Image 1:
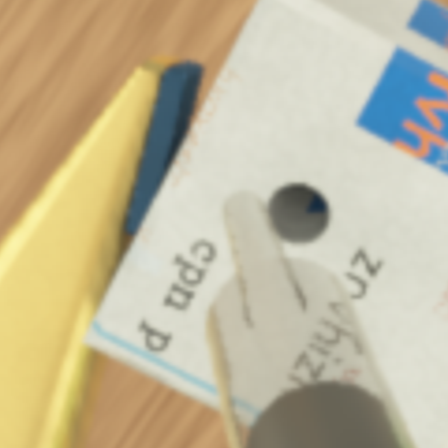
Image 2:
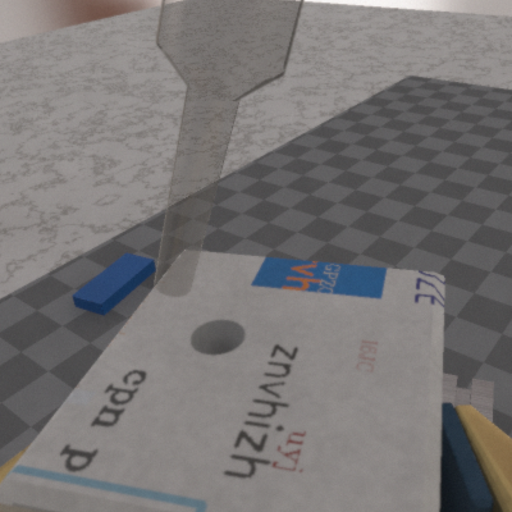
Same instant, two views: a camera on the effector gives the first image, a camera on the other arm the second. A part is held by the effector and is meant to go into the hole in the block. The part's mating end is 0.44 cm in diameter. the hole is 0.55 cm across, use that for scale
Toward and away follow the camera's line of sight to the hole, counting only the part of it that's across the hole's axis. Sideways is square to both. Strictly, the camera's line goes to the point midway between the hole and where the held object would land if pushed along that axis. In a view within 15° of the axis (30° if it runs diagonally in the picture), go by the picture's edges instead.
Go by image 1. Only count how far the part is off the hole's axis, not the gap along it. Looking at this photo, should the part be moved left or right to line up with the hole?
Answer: It should be moved right.

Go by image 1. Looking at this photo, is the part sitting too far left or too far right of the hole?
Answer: It's sitting too far left.

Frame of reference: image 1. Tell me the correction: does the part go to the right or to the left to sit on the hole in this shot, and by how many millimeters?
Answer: To the right, 4.0 millimeters

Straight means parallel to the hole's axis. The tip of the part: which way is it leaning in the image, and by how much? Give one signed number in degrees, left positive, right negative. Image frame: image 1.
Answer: 17°
